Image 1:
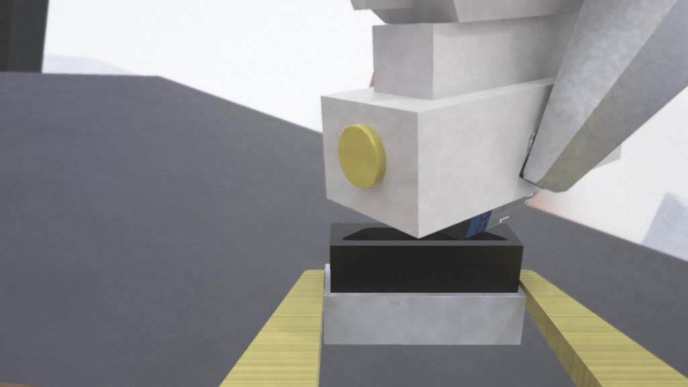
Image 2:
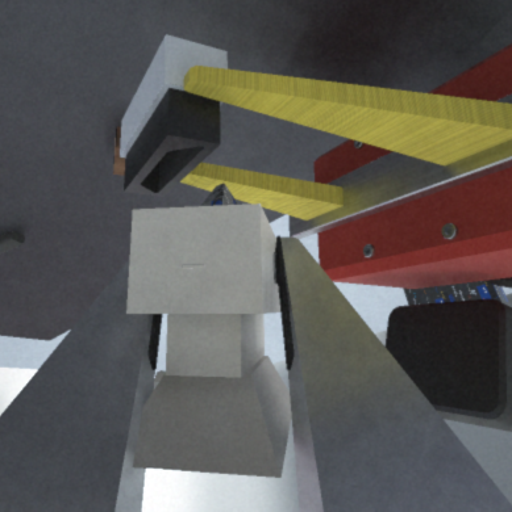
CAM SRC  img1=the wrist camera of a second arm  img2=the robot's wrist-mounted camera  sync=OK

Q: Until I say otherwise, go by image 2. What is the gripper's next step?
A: Swing the gripped fitting's tail end 3° towards the camera, pivoting on its leading end. Twist it 36° clockwise, as seen from its tail end. Move the gripped fitting 1.53 cm left and 0.43 cm away from the camera. Then push it straight in.
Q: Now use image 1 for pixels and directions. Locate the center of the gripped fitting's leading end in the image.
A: (481, 227)
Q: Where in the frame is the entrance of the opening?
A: (422, 233)
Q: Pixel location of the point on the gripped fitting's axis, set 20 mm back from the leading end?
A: (484, 131)
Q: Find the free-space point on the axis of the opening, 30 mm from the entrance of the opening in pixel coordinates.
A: (429, 103)
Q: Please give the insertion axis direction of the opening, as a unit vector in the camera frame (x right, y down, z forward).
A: [0.00, 0.95, 0.33]
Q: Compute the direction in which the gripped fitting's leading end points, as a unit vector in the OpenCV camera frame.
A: [0.05, 0.94, 0.33]
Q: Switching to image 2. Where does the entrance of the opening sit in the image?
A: (165, 171)
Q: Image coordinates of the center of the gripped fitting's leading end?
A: (224, 191)
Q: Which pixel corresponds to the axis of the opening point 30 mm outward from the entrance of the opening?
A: (162, 286)
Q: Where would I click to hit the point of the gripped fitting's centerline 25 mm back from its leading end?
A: (224, 293)
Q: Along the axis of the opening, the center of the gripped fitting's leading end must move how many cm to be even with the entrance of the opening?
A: 0.70 cm
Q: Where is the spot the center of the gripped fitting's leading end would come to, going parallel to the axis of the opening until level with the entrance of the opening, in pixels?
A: (224, 165)
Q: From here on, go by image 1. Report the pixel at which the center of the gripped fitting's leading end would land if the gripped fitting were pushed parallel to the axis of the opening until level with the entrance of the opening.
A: (478, 258)
